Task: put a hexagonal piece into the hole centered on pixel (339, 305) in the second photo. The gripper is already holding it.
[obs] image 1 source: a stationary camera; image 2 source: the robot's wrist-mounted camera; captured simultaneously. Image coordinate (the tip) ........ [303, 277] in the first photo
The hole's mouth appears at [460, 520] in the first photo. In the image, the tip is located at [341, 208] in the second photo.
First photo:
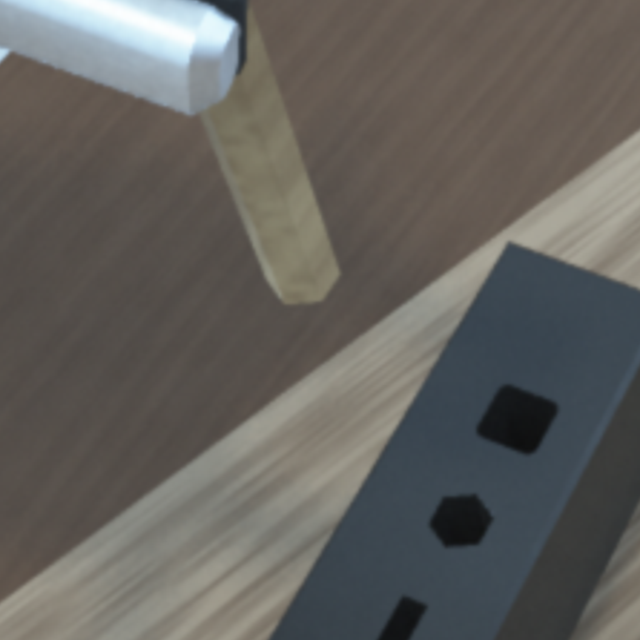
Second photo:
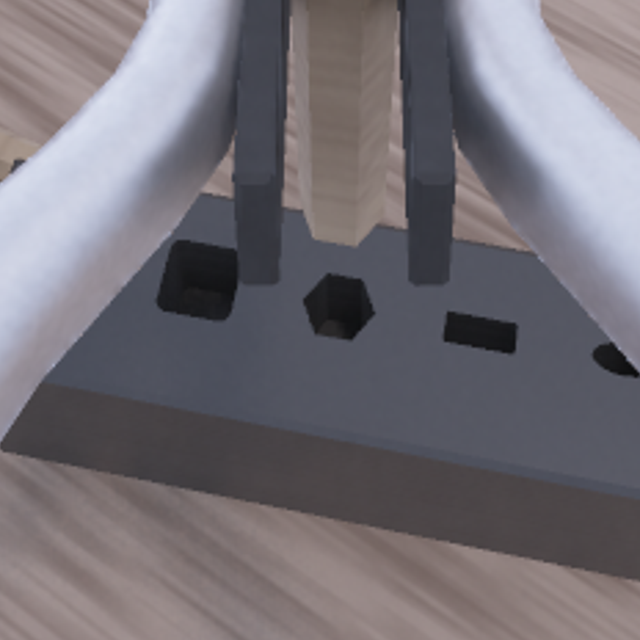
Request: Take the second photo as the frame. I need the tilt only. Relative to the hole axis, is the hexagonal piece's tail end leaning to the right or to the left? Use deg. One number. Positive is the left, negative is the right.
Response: -0.2

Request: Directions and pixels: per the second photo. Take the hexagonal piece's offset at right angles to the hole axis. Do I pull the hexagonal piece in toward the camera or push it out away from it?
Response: Push it out away from the camera, 11.1 mm.

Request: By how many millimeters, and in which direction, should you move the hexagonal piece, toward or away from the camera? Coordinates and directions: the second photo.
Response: 11.1 mm away from the camera
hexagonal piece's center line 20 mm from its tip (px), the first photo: [260, 161]
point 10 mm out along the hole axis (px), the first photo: [451, 487]
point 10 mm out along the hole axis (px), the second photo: [339, 277]
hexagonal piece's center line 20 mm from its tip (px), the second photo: [342, 112]
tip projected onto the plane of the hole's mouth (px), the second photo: [340, 391]
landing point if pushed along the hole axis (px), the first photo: [387, 506]

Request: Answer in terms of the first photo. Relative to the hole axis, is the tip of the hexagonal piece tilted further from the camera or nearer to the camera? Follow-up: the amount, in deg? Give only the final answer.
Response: 0.1° further
